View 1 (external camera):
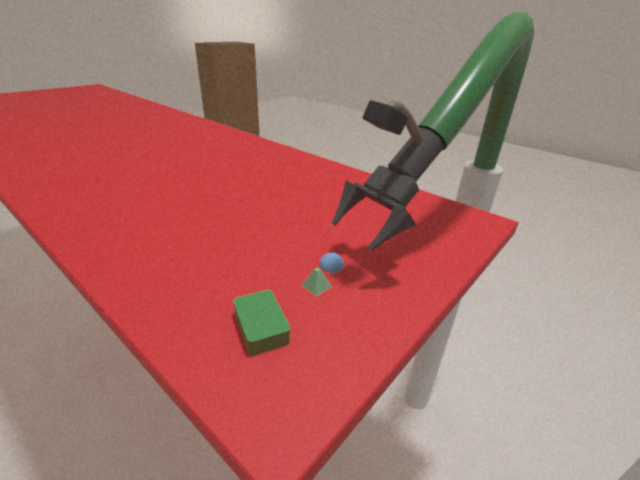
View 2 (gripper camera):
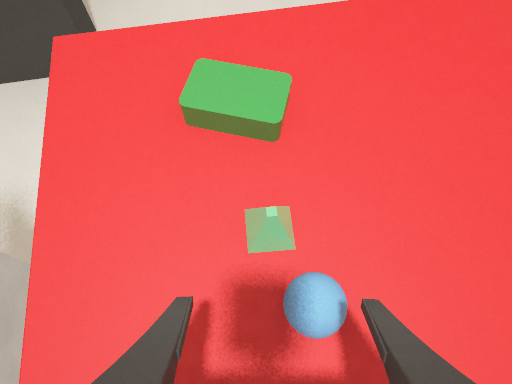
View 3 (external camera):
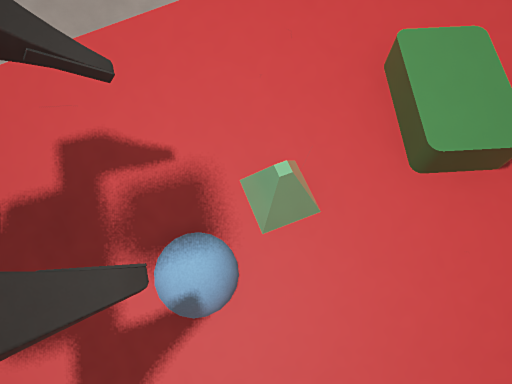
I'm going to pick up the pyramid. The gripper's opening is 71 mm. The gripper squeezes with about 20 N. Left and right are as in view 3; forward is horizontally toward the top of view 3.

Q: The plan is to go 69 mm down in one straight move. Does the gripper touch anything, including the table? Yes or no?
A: Yes
